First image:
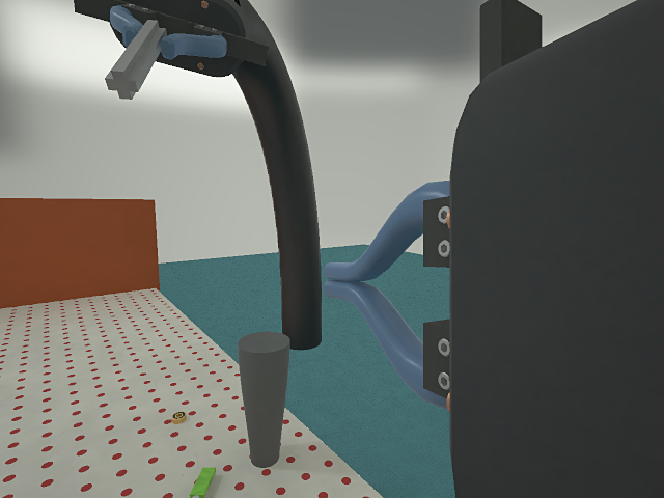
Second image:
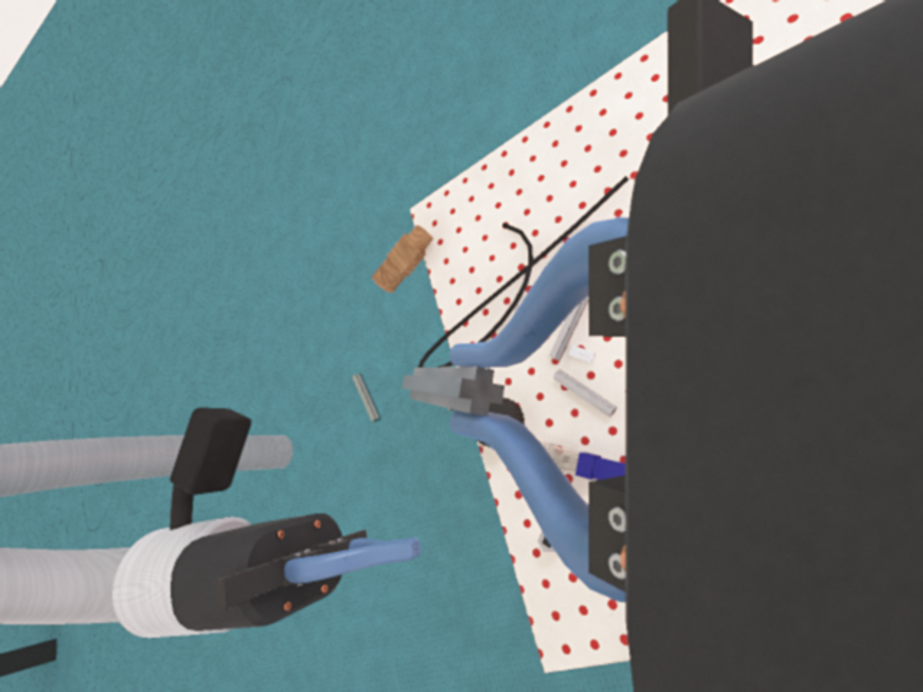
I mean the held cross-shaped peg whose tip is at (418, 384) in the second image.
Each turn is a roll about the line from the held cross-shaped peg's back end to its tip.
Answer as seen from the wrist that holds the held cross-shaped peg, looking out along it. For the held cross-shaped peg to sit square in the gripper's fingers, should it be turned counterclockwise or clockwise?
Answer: Counterclockwise
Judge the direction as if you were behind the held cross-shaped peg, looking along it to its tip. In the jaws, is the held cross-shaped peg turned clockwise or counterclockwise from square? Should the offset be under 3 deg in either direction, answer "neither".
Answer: Clockwise
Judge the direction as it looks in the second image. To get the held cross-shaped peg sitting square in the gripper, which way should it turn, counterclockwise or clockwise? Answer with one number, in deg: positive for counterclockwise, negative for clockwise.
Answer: 10
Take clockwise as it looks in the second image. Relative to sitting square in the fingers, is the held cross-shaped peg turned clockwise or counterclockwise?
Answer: Clockwise
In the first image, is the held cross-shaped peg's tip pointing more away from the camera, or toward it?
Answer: Toward
